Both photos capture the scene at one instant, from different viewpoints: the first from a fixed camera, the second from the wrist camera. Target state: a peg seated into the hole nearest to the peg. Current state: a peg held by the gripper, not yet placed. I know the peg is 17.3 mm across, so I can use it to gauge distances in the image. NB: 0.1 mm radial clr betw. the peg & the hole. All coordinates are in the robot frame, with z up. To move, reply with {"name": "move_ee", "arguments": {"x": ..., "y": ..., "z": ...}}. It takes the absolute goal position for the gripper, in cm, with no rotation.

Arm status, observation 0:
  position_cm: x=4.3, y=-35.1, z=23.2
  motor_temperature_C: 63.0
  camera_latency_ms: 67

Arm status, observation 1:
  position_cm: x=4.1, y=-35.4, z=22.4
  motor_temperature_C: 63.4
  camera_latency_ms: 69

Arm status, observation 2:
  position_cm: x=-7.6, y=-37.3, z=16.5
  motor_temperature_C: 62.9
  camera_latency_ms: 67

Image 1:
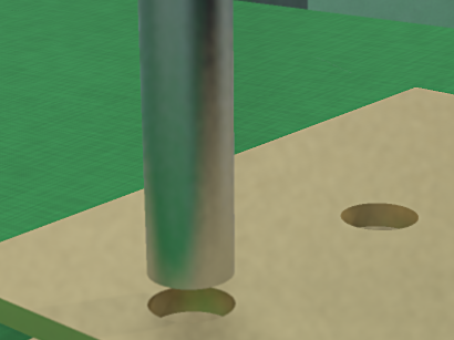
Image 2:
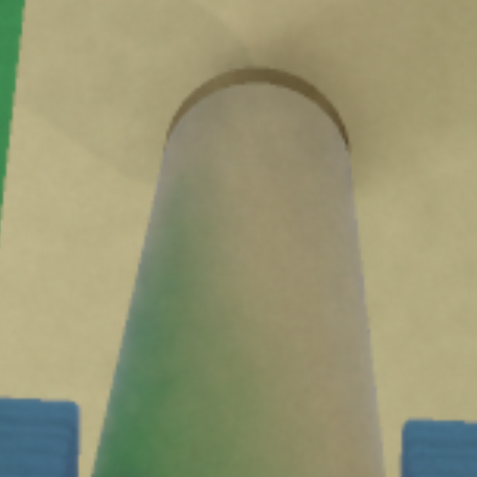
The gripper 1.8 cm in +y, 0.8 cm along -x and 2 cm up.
{"name": "move_ee", "arguments": {"x": -8.4, "y": -35.5, "z": 18.5}}
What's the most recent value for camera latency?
67 ms
